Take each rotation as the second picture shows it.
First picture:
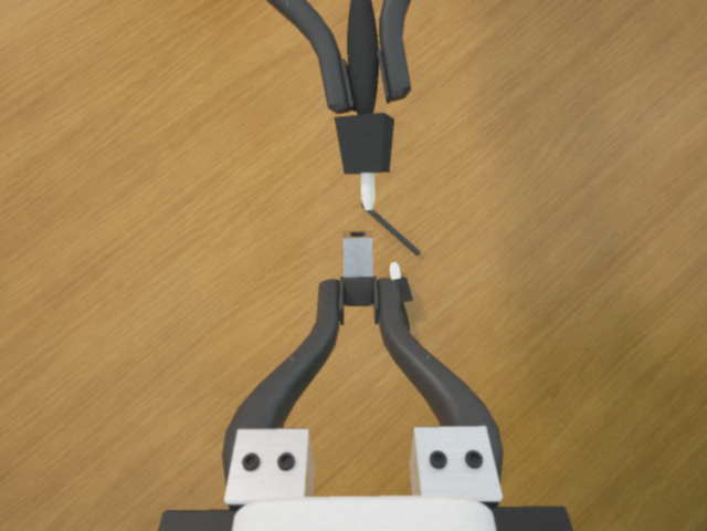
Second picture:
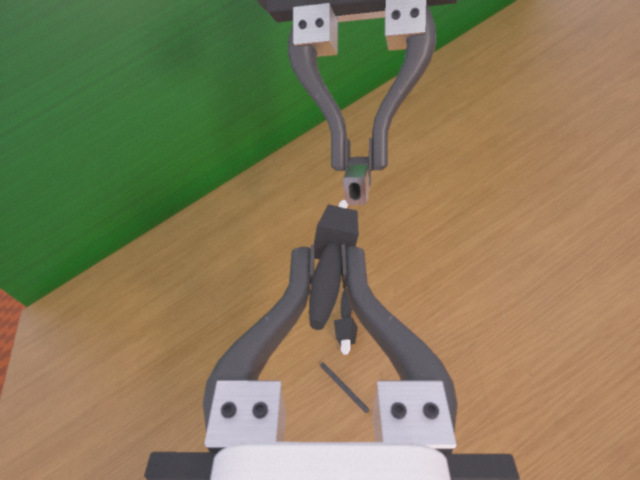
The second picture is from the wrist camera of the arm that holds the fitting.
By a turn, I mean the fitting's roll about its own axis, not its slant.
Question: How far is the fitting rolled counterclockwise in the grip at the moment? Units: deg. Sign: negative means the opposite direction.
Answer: -9
